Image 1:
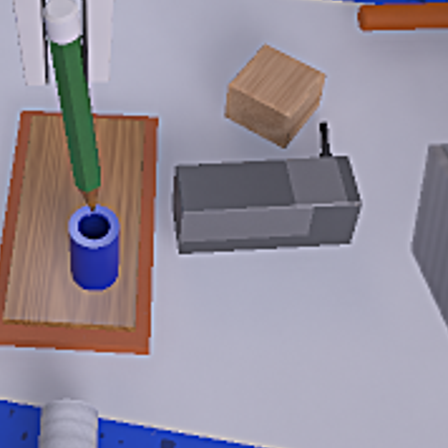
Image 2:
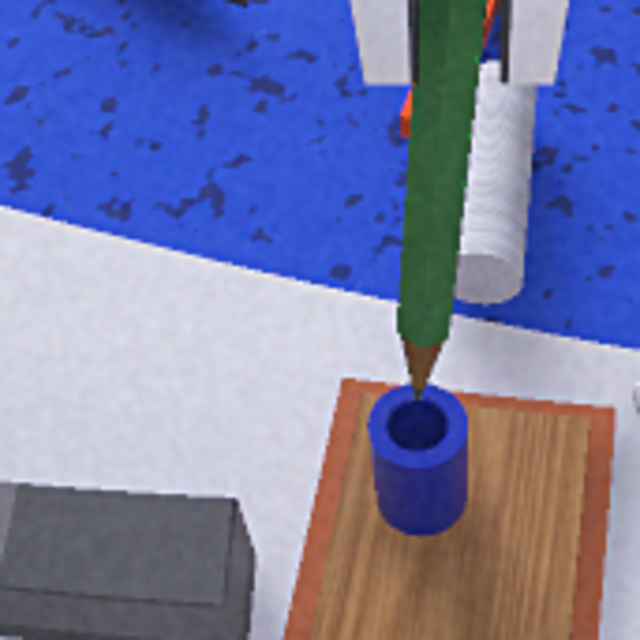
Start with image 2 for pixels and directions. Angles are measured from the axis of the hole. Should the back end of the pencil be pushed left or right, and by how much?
Left, 5°
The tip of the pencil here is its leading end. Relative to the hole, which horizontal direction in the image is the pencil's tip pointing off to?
Left
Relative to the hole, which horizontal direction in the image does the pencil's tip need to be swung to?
Right
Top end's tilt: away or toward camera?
away
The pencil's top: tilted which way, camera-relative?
Away from the camera.
